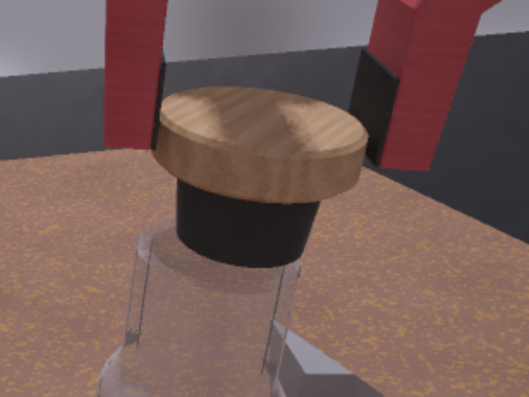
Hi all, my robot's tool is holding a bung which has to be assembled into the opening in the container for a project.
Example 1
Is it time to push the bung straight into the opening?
Not yet. Shift the bung 4 mm to the left and 6 mm away from the viewer. Then guide it straight in.
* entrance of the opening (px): [216, 253]
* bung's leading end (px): [238, 237]
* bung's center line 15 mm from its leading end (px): [250, 167]
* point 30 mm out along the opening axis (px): [240, 116]
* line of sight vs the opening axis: 65.0 degrees
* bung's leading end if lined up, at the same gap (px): [222, 222]
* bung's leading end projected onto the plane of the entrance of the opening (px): [233, 269]
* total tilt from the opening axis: 1.9 degrees
